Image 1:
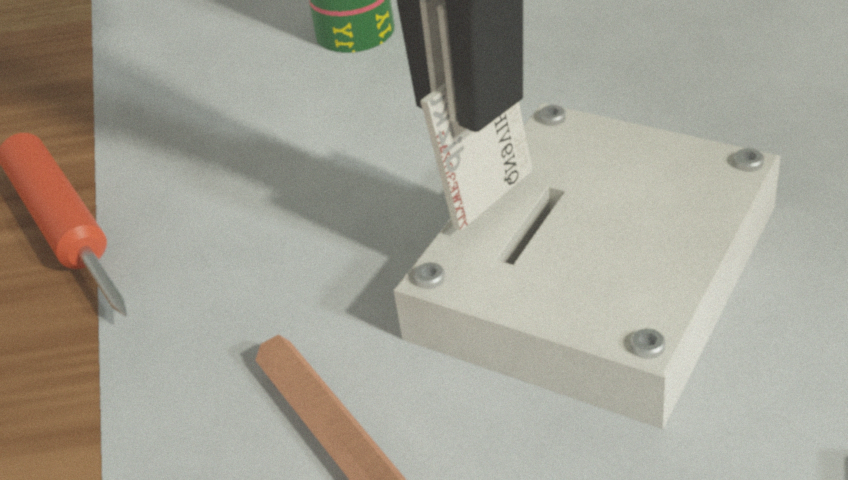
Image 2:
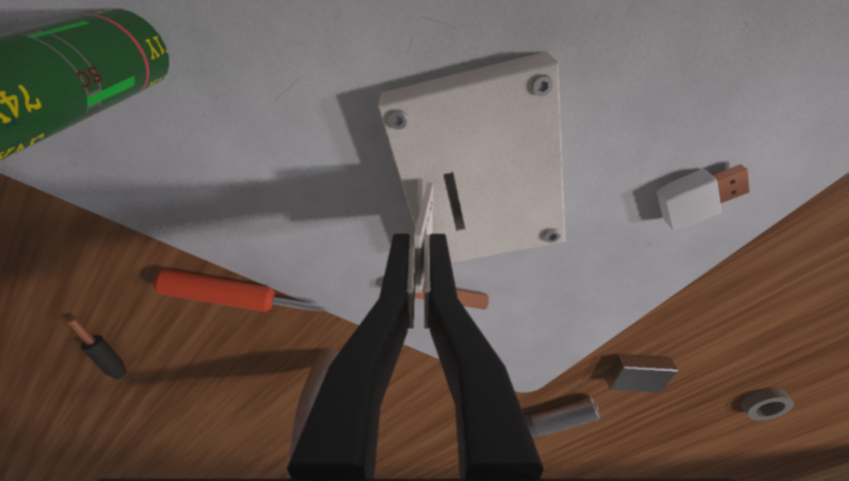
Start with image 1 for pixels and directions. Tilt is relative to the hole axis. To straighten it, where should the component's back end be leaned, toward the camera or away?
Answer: It should be leaned toward the camera.
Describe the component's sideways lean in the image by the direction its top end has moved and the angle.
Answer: Left, 6.5°
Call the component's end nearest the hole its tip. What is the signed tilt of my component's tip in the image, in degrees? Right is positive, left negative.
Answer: 6.5°
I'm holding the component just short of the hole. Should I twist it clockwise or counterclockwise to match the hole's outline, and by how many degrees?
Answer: Counterclockwise, 13.5 degrees.
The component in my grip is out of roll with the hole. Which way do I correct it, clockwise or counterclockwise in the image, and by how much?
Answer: Counterclockwise, by 13.5°.
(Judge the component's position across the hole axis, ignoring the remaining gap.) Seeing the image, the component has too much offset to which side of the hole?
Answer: The left
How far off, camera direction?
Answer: 5.5 mm too far from the camera.
